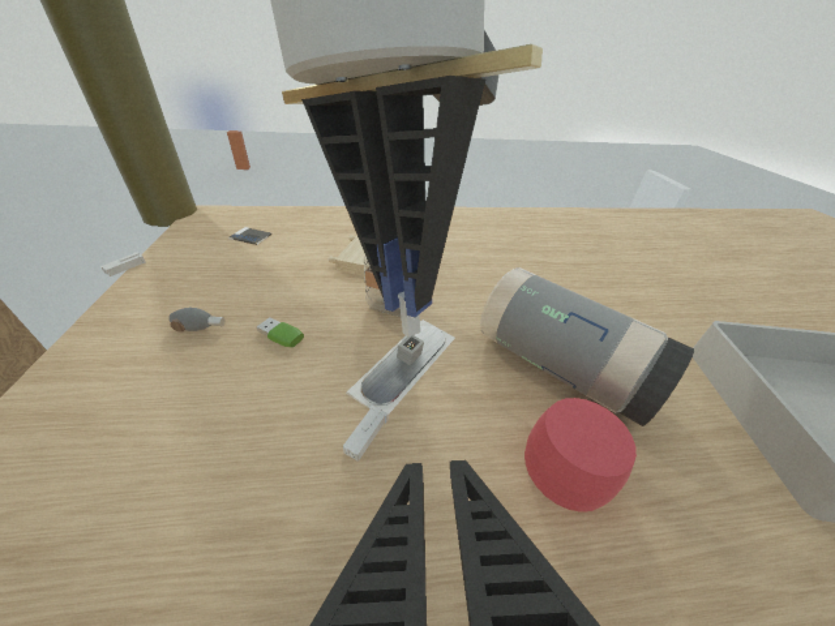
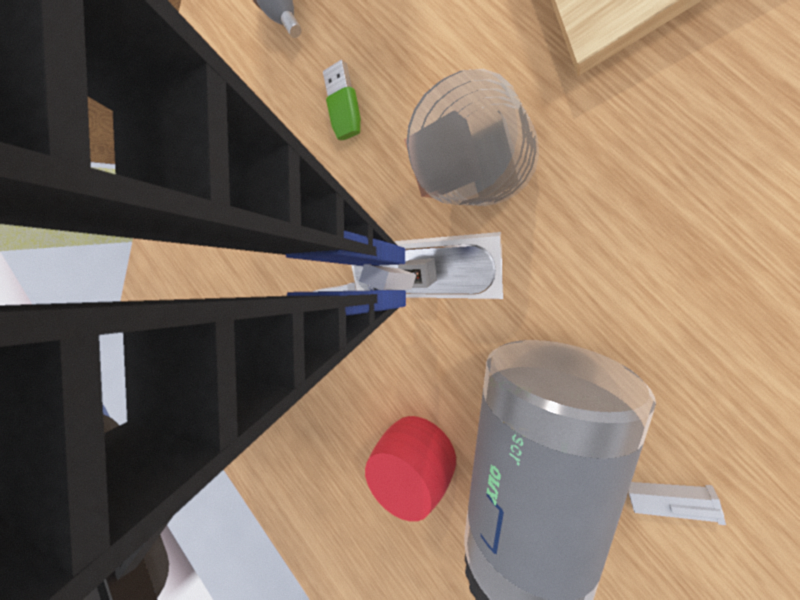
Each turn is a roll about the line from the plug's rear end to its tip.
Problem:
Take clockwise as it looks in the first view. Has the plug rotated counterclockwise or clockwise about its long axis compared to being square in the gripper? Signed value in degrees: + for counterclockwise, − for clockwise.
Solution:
-20
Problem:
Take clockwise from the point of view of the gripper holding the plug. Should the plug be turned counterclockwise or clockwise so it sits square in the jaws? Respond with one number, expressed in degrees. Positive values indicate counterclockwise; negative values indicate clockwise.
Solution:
20
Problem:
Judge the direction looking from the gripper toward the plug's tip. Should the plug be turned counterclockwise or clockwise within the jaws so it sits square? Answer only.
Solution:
Counterclockwise
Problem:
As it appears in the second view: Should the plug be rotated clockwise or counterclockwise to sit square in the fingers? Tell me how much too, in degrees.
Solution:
20° counterclockwise
